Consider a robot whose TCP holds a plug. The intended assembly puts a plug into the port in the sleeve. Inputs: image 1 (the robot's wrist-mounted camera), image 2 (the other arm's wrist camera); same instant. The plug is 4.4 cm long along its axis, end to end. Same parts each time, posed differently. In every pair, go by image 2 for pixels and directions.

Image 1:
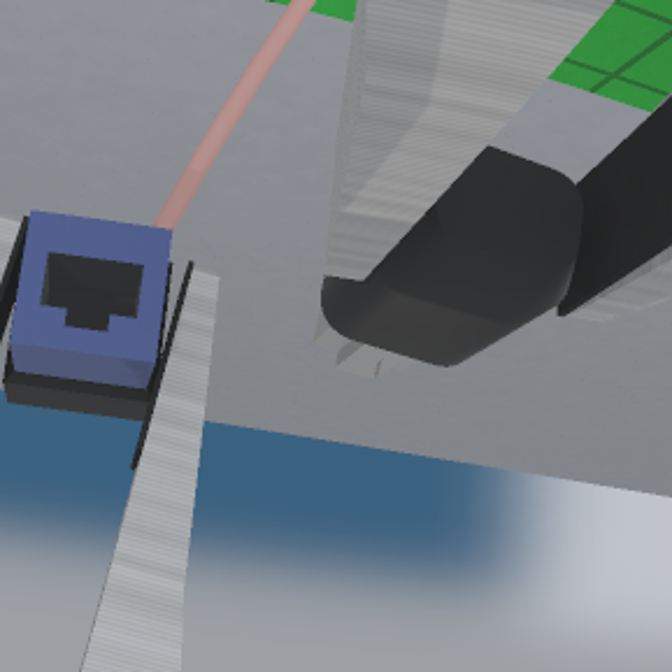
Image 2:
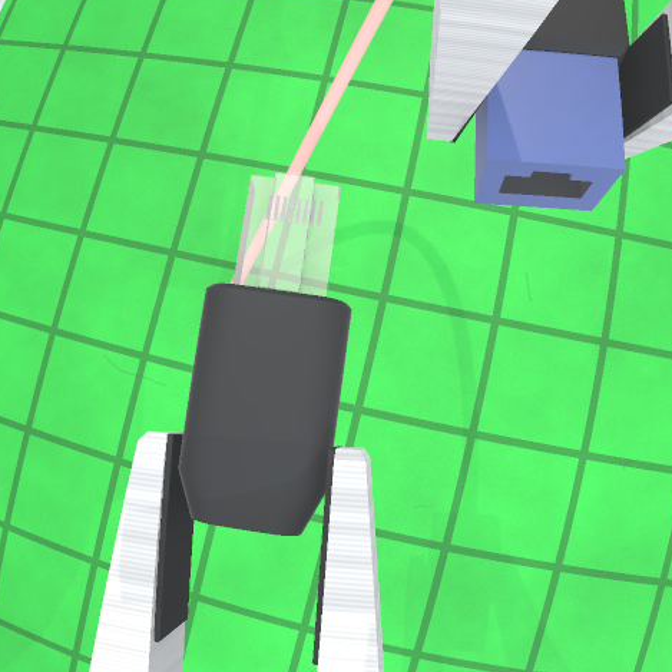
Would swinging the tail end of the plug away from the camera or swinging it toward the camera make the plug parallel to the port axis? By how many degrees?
Toward, 0.6 deg
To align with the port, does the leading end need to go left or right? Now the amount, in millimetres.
Right, 33.2 mm
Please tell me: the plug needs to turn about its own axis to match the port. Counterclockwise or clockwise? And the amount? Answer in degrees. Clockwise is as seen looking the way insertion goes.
Counterclockwise, 7.1 deg
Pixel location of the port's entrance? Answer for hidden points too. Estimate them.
(544, 187)
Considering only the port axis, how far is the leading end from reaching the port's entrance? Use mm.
2.6 mm

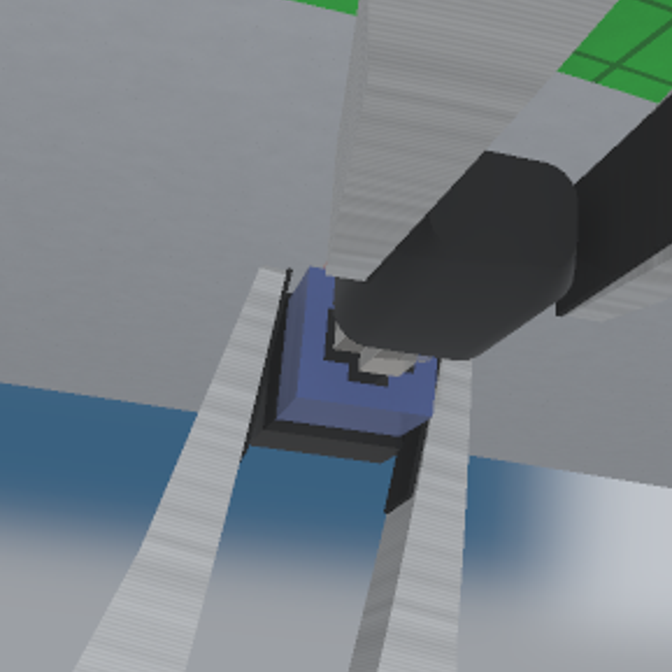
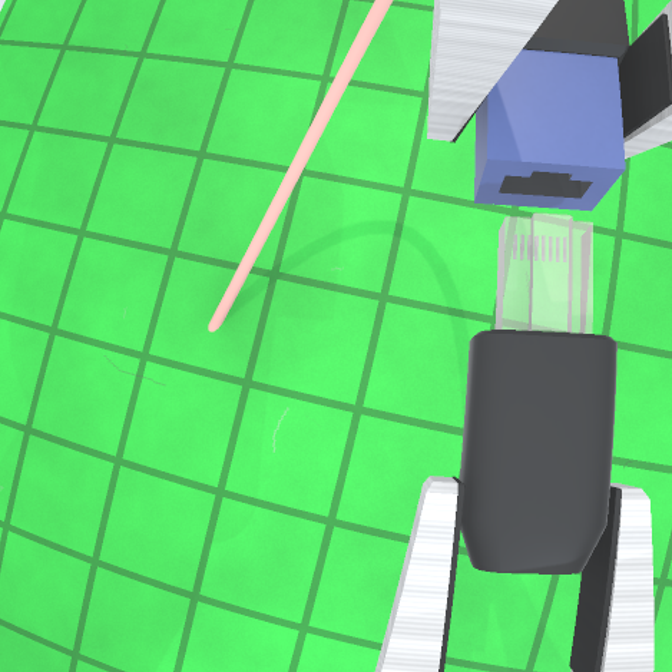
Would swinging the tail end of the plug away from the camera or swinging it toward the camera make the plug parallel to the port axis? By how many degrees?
0.0 deg
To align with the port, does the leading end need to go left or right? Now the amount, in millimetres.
0.0 mm
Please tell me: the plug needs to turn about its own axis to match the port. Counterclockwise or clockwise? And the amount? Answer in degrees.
0.0 deg
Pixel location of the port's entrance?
(544, 187)
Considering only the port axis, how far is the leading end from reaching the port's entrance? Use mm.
5.3 mm

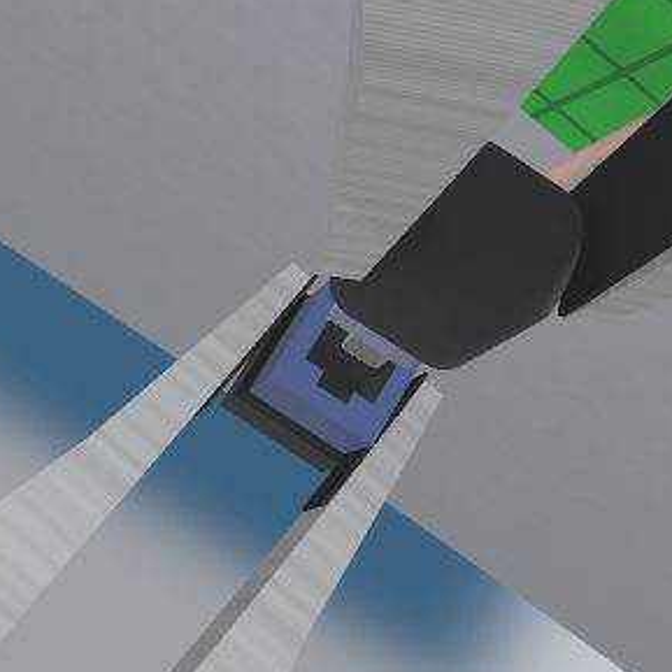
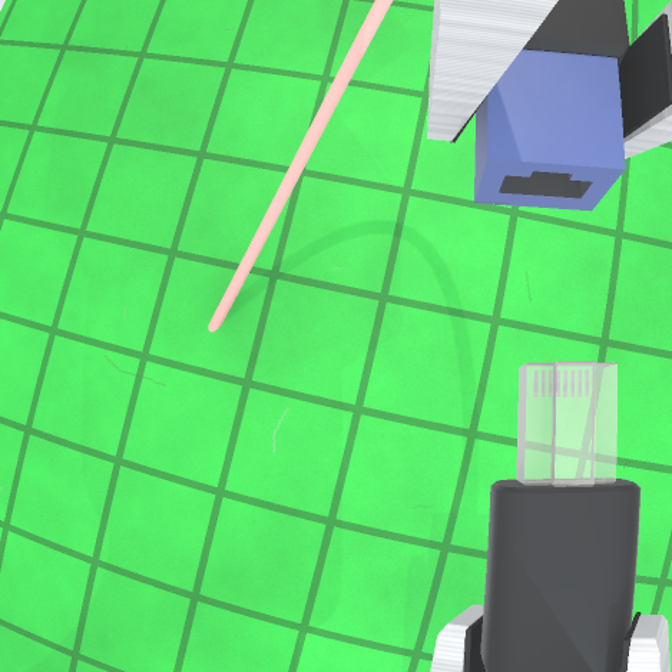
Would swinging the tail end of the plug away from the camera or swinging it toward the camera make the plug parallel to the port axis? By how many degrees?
Toward, 1.6 deg
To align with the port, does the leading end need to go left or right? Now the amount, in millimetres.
Left, 3.3 mm
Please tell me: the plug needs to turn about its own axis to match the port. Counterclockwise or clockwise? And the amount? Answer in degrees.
Clockwise, 1.2 deg
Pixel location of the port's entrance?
(544, 187)
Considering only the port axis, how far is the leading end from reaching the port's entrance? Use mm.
23.5 mm

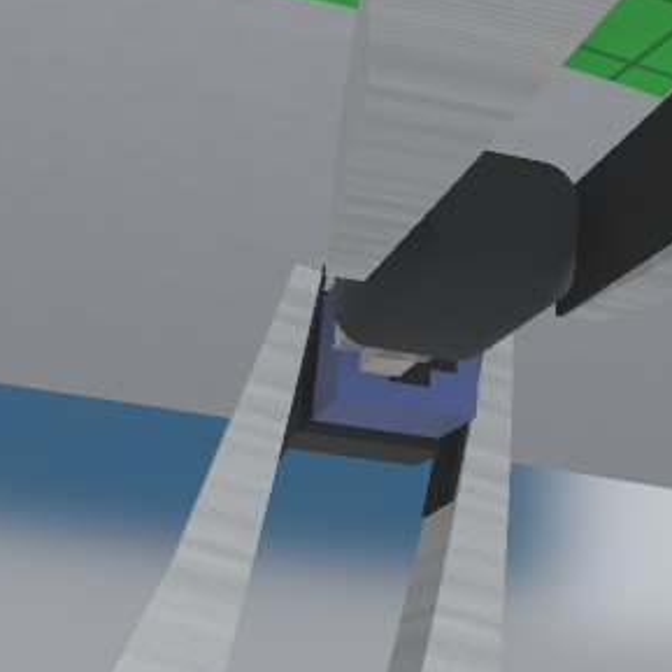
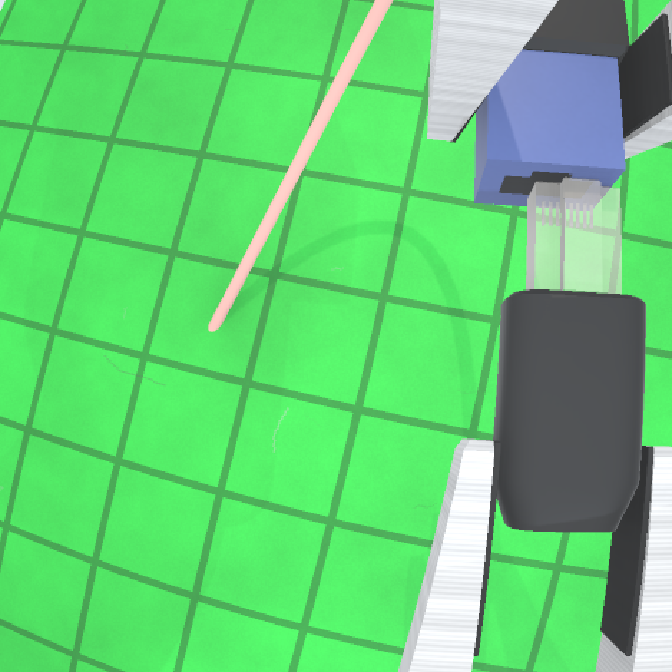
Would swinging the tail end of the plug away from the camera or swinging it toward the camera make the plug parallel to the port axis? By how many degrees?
Away, 0.1 deg
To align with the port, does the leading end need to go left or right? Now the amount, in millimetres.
Left, 3.9 mm
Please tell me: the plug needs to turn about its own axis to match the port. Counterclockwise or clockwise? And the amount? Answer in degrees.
0.0 deg
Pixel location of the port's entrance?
(544, 187)
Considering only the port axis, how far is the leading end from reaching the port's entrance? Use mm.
0.2 mm

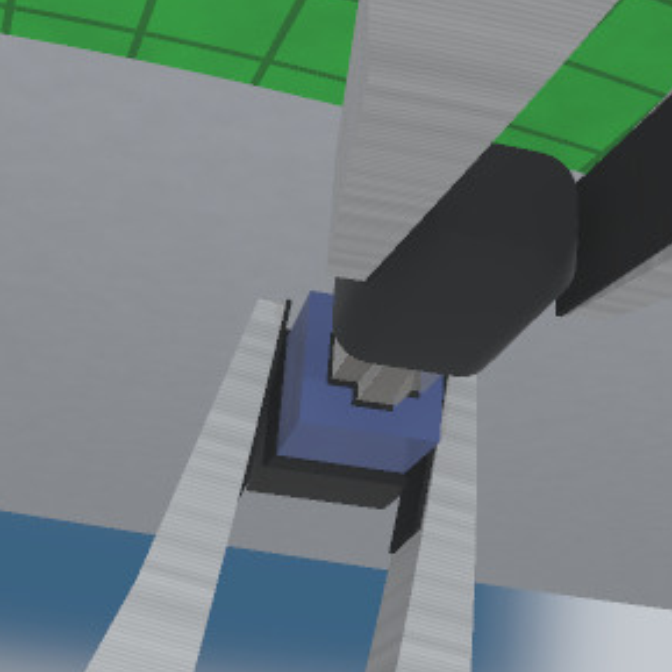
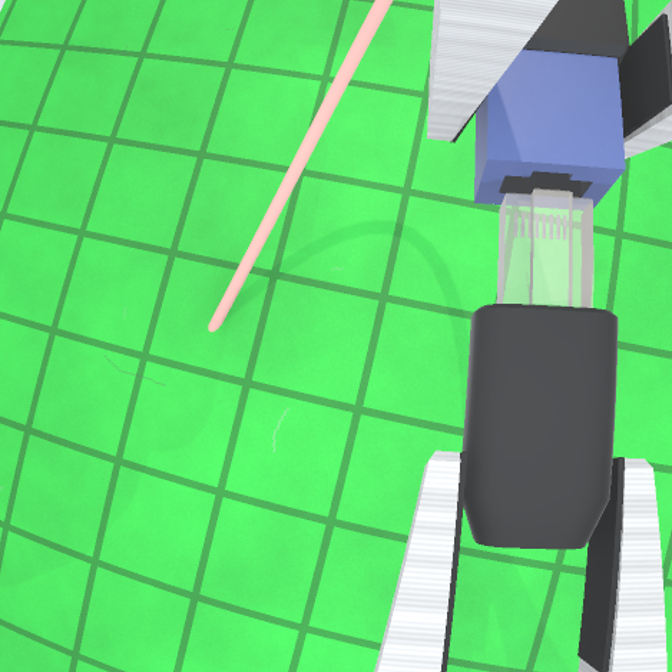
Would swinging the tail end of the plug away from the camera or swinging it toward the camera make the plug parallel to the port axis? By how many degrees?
0.0 deg
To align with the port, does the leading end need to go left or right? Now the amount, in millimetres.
0.0 mm
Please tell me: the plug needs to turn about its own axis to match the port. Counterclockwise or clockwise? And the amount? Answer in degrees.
Clockwise, 0.3 deg
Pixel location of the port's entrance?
(544, 187)
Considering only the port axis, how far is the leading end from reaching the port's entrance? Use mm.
2.2 mm

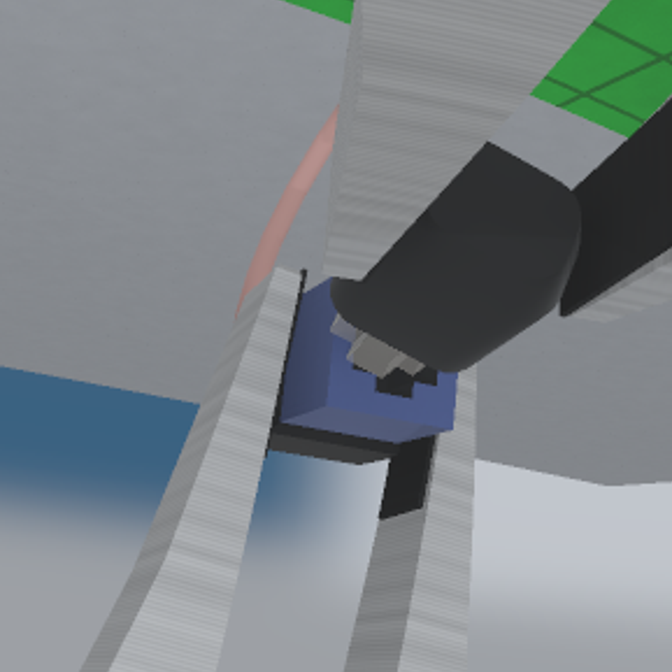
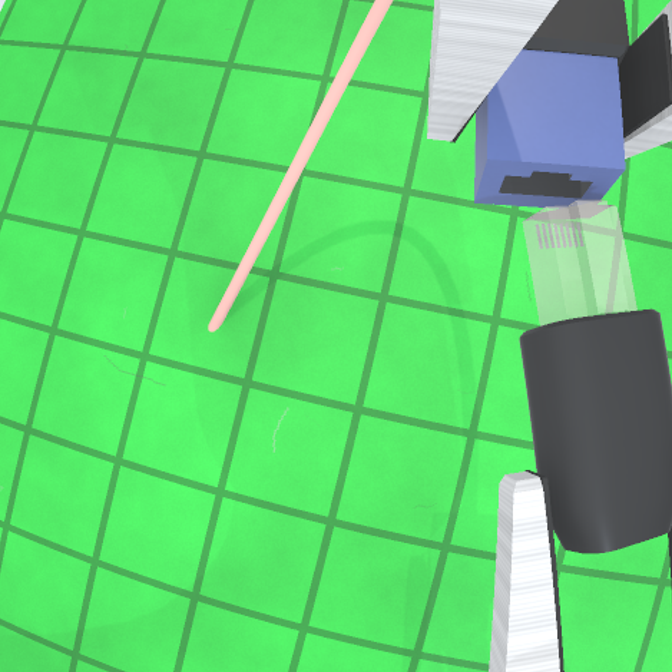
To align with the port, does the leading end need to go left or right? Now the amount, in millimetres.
Left, 3.4 mm
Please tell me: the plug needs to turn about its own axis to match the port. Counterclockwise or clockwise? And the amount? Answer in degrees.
Counterclockwise, 19.9 deg
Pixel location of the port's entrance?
(544, 187)
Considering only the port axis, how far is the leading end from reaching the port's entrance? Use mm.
2.9 mm
